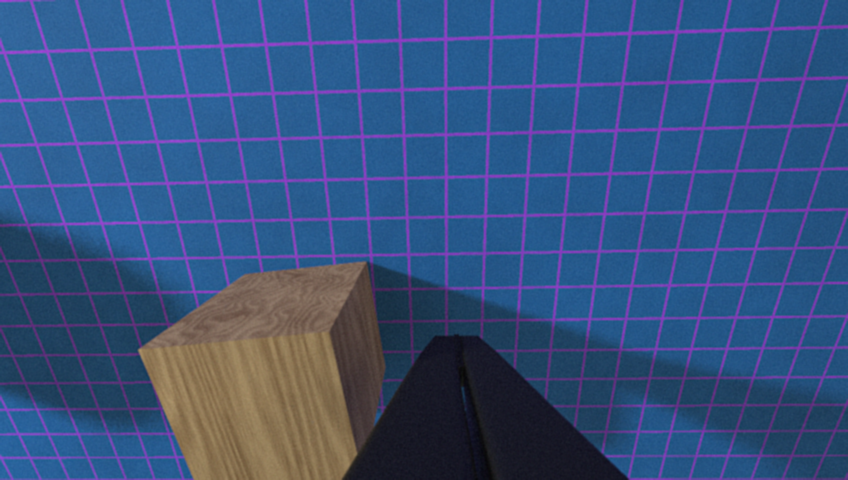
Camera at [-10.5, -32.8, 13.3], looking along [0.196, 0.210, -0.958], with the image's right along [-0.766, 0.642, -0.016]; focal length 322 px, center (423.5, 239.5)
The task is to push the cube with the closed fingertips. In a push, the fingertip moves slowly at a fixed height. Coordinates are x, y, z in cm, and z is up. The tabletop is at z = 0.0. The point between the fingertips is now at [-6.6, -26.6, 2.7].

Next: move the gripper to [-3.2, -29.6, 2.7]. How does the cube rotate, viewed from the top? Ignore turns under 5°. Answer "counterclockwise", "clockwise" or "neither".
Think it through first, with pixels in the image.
The push goes from [456, 342] to [338, 338].
In the image, it goes mostly left.
The center of mass is at [294, 360].
The push's line passes above the center of mass.
Pushing left, above the center of mass, turns it counterclockwise.
Answer: counterclockwise
